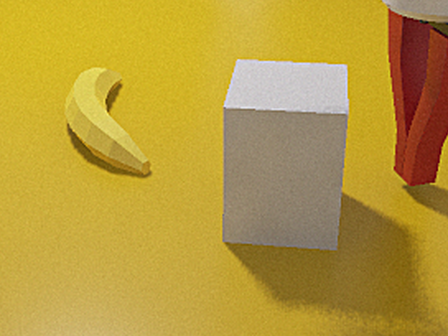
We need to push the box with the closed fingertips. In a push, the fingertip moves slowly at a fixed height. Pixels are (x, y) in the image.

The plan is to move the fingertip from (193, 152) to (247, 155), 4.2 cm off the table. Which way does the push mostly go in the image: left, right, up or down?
right

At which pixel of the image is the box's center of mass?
(285, 152)

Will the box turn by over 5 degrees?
Yes.
